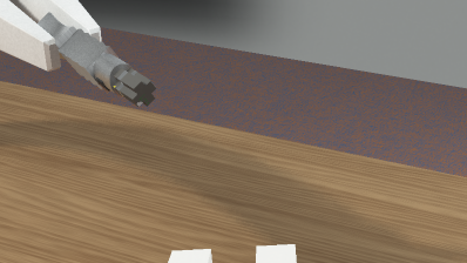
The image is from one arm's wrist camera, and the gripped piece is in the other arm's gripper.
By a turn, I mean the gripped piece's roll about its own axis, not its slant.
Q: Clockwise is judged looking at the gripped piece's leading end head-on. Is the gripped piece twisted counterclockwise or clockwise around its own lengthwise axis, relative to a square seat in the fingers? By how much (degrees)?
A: counterclockwise, 31 degrees

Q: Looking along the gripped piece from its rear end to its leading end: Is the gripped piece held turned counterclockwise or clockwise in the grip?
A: clockwise

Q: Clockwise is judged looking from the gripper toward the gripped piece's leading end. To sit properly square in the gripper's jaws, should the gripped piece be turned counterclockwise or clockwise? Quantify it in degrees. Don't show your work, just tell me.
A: counterclockwise, 31 degrees

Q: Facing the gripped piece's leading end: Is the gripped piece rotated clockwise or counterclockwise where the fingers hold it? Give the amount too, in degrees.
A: counterclockwise, 31 degrees
